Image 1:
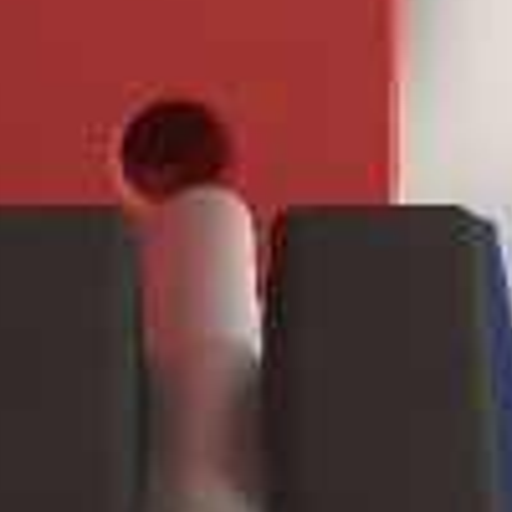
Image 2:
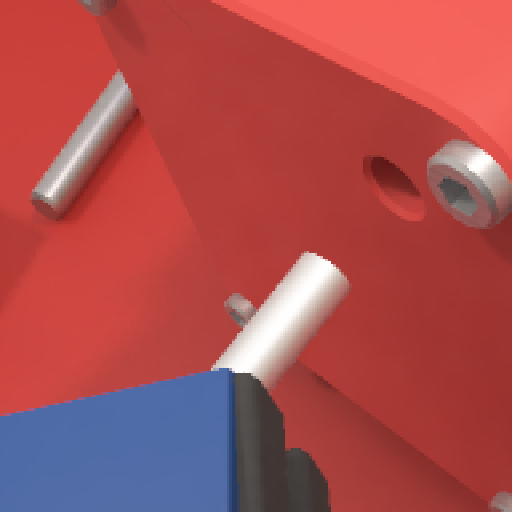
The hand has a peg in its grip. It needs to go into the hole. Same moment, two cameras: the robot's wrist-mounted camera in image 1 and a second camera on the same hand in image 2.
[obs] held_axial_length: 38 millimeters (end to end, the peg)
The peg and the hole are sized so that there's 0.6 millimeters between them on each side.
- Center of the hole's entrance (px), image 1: (173, 156)
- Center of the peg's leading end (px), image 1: (204, 231)
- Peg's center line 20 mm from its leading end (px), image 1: (204, 379)
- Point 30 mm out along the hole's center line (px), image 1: (220, 274)
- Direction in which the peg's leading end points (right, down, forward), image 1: [0.00, -0.34, 0.94]
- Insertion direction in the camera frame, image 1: [-0.08, -0.24, 0.97]
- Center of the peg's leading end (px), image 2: (326, 272)
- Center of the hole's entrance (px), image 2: (393, 188)
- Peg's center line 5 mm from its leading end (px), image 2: (288, 320)
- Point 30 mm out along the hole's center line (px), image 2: (131, 433)
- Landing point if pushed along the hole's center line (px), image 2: (412, 192)
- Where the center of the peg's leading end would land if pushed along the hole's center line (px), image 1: (190, 196)
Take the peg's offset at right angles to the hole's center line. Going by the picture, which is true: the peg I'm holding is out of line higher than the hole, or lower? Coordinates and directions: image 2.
lower
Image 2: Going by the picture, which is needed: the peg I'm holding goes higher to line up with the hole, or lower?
higher
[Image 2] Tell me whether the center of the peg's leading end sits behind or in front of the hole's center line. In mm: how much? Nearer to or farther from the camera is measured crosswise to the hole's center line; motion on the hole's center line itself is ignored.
2.1 mm in front
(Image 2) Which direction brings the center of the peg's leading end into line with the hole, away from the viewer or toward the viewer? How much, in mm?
2.1 mm away
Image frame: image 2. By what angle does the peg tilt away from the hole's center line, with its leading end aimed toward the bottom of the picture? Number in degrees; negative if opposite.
-8.0
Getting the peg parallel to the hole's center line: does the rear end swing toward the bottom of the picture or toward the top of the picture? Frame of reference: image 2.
Up
